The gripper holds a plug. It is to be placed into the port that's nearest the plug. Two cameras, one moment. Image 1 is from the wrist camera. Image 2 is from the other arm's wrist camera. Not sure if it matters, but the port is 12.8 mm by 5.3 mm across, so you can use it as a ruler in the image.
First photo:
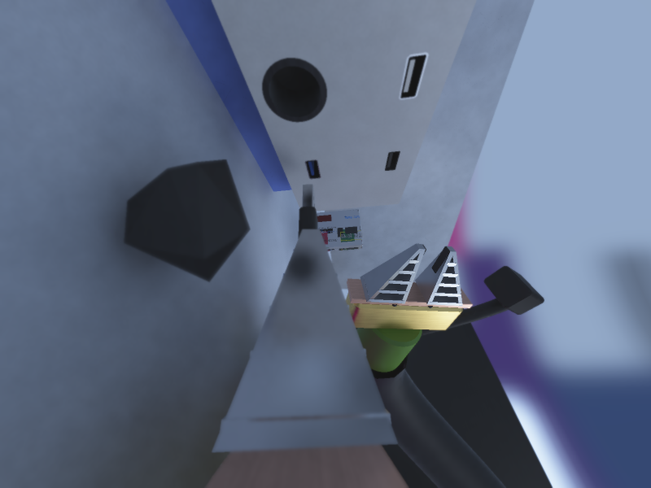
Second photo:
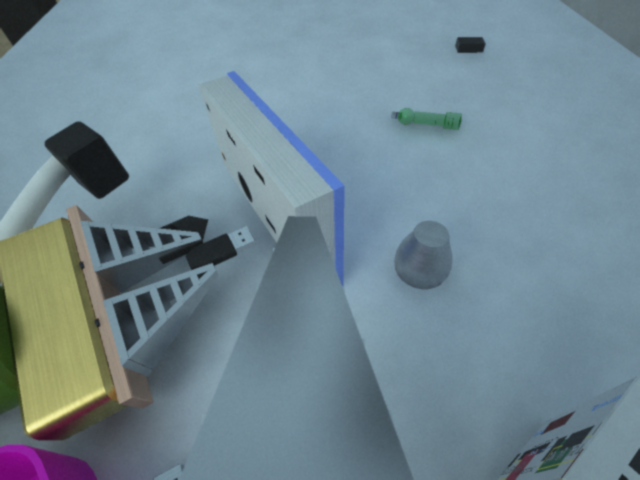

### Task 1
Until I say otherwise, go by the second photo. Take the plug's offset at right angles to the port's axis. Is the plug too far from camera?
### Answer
Yes
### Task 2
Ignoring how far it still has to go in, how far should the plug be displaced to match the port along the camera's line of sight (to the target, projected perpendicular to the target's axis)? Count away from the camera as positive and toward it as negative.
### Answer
-1.7 mm
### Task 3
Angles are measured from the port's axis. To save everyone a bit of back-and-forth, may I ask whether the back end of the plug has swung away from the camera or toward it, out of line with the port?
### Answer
Away
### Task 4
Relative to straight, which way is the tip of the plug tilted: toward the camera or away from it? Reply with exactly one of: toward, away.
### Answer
toward
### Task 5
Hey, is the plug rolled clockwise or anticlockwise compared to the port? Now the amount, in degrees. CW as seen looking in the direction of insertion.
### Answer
3.6° clockwise
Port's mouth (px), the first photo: [313, 169]
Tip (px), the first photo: [309, 192]
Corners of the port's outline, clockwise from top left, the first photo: [305, 161], [316, 160], [320, 177], [310, 178]
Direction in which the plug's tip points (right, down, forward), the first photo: [-0.02, -0.92, 0.39]
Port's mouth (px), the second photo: [270, 224]
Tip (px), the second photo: [251, 235]
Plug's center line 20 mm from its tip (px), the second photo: [218, 249]
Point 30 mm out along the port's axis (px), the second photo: [222, 246]
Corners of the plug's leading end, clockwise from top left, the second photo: [246, 225], [255, 240], [256, 244], [248, 230]
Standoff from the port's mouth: 12.6 mm
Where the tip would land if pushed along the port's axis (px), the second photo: [271, 226]
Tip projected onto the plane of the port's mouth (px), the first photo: [308, 170]
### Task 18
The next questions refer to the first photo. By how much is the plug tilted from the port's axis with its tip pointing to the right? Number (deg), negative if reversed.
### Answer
1.6
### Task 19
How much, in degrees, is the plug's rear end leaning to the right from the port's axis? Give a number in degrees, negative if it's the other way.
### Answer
-1.6
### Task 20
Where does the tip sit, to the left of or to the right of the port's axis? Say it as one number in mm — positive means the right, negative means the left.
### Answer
-2.1
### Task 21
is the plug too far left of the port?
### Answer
yes
